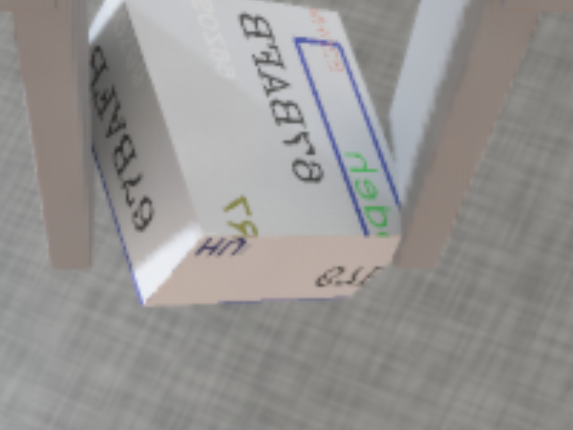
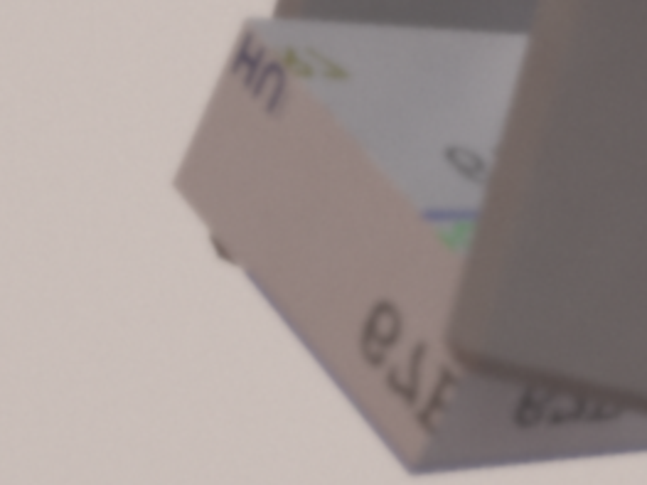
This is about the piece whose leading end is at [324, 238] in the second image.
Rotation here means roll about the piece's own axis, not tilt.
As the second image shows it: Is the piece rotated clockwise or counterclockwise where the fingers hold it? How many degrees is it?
28° clockwise
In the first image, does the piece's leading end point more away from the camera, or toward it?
Toward
